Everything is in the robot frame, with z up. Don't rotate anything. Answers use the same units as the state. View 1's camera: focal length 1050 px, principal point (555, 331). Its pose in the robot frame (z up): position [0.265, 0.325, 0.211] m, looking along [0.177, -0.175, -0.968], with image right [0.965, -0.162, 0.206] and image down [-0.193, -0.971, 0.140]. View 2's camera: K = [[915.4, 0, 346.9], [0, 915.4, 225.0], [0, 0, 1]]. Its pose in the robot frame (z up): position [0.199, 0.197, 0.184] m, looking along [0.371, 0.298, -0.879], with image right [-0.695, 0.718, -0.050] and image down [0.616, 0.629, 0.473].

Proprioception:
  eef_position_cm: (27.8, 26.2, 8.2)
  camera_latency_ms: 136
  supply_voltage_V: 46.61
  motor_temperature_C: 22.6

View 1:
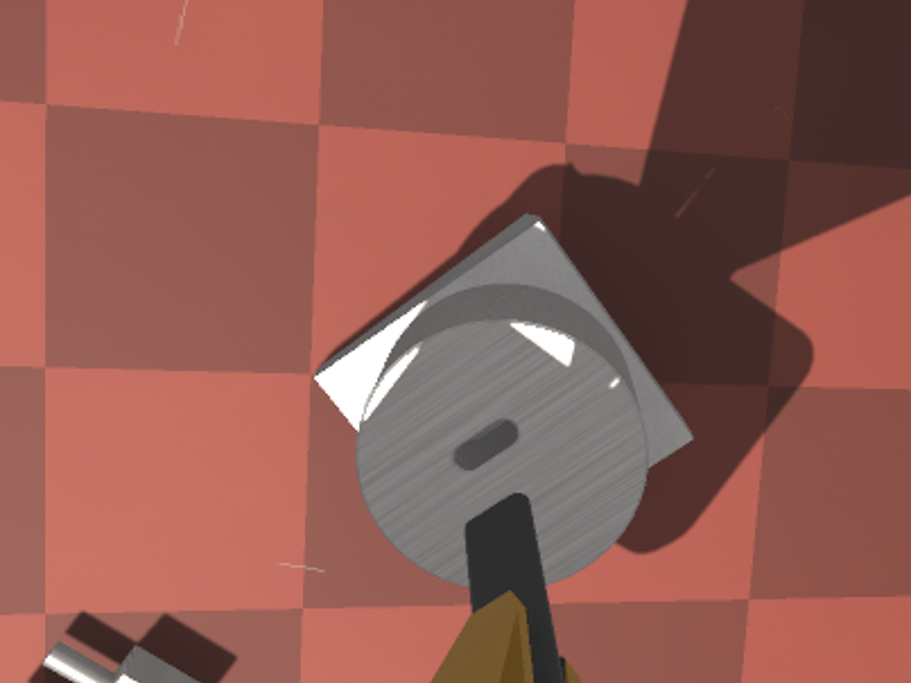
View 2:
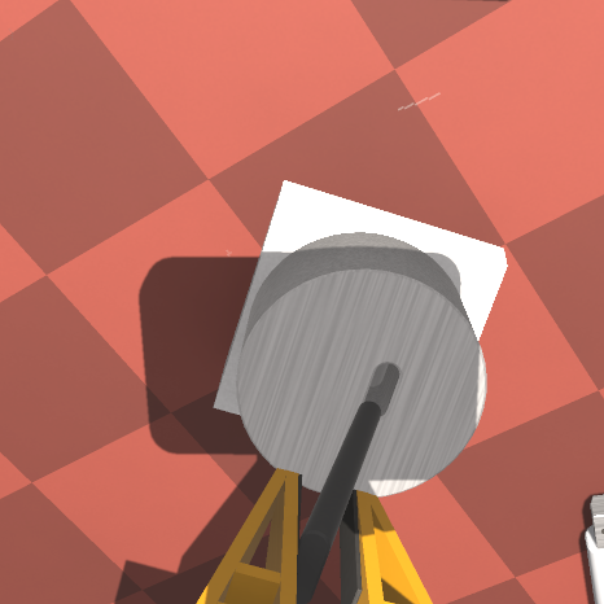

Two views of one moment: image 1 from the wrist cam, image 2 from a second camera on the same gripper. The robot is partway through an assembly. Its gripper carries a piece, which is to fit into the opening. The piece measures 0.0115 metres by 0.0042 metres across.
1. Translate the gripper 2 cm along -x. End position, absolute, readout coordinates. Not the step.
(25.8, 26.2, 8.2)
